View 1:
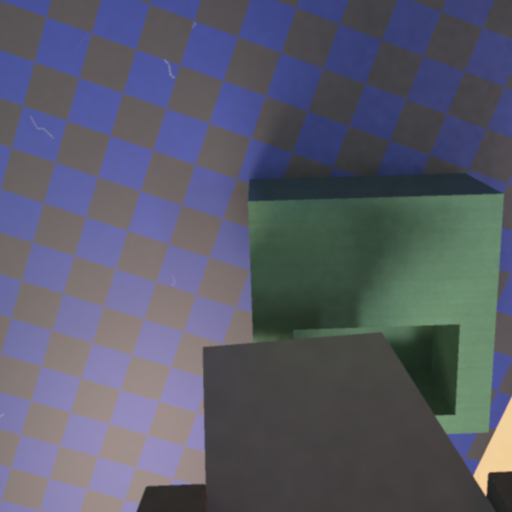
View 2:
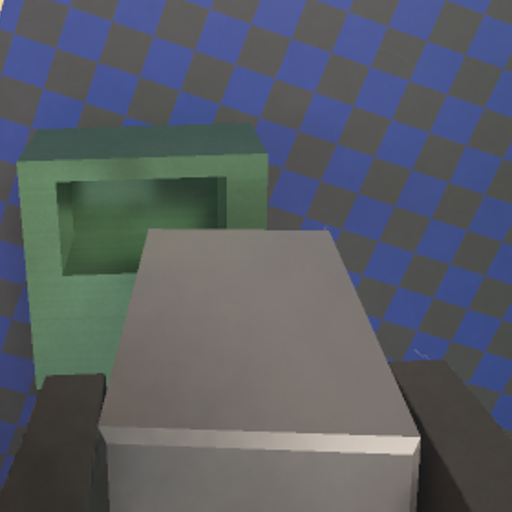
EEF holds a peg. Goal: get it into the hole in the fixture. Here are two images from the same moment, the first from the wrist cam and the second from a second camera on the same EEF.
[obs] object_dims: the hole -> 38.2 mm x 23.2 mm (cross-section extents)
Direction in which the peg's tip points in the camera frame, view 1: [-0.13, -0.25, 0.96]
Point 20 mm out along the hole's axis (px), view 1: x=396, y=425
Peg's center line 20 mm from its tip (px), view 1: x=311, y=447
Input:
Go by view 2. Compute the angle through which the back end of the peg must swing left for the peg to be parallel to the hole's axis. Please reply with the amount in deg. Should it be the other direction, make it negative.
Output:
-5
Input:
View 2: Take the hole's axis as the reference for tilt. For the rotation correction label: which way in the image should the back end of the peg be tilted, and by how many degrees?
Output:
Right, 5°
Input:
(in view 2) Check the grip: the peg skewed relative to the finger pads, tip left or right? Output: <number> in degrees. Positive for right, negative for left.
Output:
6
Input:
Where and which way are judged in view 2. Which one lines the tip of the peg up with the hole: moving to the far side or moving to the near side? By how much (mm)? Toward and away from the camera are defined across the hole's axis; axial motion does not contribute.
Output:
7 mm to the near side
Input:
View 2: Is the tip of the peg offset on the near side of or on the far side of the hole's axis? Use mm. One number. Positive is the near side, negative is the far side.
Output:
-7
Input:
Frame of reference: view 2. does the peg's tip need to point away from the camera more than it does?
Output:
no
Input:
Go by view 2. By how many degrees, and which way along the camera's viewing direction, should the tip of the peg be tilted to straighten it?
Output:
3° toward the camera
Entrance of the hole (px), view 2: x=143, y=226
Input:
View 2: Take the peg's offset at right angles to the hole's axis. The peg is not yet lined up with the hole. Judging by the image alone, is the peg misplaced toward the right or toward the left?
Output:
Toward the right
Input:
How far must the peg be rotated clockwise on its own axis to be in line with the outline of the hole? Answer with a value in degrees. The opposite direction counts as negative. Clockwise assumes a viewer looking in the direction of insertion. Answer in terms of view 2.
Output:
0
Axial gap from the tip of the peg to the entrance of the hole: 12 mm
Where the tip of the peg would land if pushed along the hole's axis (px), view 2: x=230, y=246
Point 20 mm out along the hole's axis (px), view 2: x=140, y=274
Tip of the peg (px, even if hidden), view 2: x=237, y=275
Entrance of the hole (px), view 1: x=376, y=373
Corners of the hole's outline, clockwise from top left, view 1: x=293, y=330, x=459, y=324, x=455, y=414, x=294, y=421
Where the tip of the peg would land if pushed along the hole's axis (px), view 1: x=290, y=354
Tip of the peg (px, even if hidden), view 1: x=293, y=383
